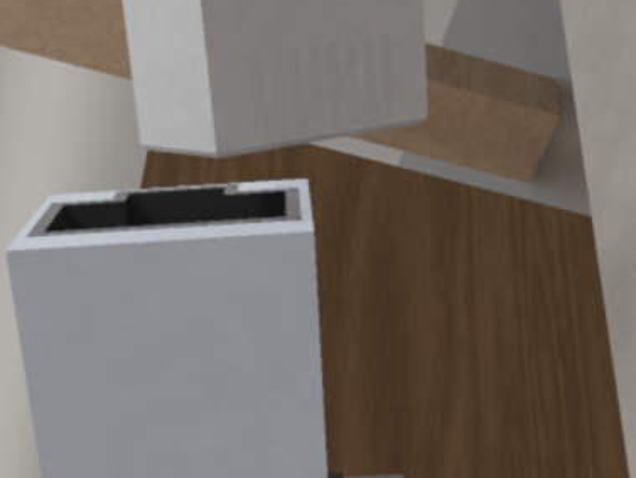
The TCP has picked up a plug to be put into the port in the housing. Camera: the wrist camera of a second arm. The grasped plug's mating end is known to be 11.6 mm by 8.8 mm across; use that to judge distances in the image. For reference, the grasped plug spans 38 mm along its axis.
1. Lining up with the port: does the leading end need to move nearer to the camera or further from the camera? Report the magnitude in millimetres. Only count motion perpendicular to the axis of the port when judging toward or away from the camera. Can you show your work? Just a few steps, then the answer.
Leading end at (285, 136), port at (169, 211)
Gap along the axis ≈ 4.1 mm
Pushed straight in, it lands at (291, 226)
Its miss has a component of 23.4 px nearer to the camera
Scale that way ≈ 4.06 px/mm
Offset = 23.4 / 4.06 = 5.8 mm
So: 5.8 mm further
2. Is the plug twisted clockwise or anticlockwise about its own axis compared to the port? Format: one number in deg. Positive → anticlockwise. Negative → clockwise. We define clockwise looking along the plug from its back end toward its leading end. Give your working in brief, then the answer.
Across its leading end, its midline runs from (177, 154) to (384, 120)
Matched to the port, that would run from (160, 147) to (410, 125)
So it's rolled about 34° anticlockwise
So: 34
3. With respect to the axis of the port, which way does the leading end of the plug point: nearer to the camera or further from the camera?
nearer
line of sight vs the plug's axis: 84 degrees
